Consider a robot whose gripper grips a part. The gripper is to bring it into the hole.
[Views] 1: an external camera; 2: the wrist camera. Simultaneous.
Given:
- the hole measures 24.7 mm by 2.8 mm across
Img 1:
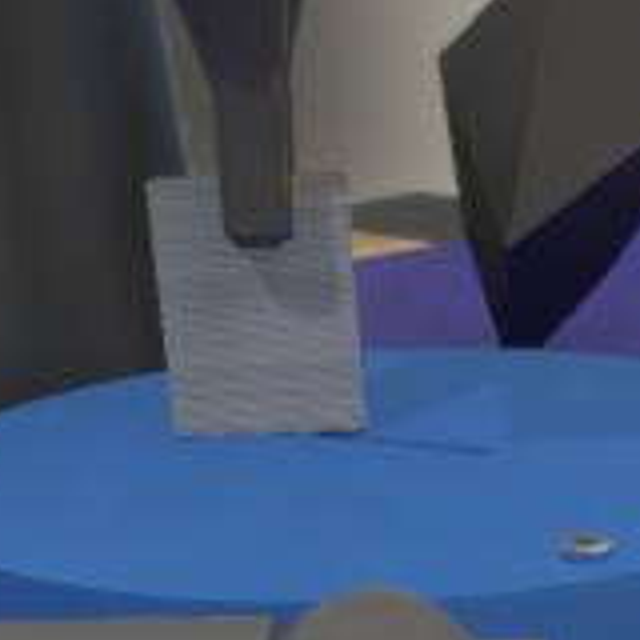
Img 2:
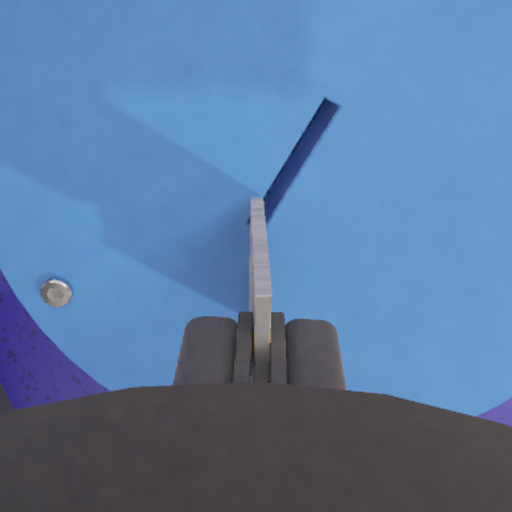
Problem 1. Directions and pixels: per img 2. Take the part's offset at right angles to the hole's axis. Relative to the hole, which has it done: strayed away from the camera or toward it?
away

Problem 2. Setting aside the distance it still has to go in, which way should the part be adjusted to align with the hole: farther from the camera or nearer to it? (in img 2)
Nearer

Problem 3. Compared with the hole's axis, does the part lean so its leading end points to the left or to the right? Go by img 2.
Left

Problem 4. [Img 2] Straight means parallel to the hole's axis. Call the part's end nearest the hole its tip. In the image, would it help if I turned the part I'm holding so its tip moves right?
Yes

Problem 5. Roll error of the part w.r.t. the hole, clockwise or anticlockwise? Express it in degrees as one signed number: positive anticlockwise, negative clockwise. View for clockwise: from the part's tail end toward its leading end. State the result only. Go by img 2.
28

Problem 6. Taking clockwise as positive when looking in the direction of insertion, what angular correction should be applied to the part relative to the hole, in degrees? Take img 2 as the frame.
28°

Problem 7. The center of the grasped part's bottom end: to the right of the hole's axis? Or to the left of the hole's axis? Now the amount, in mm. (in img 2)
Left, 6.2 mm

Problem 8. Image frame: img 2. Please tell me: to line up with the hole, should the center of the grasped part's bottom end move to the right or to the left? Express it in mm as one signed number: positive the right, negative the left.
6.2
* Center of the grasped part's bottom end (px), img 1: [271, 432]
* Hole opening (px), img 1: [406, 441]
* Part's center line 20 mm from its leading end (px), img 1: [256, 275]
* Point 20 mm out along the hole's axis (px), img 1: [396, 281]
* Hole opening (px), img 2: [291, 167]
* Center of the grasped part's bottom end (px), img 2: [255, 261]
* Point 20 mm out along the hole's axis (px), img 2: [295, 214]
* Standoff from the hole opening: 0.3 mm
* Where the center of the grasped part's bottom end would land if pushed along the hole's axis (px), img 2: [255, 260]
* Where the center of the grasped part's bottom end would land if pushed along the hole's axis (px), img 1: [271, 434]

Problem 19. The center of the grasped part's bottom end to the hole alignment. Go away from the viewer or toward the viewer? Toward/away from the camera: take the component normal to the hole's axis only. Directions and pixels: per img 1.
Toward
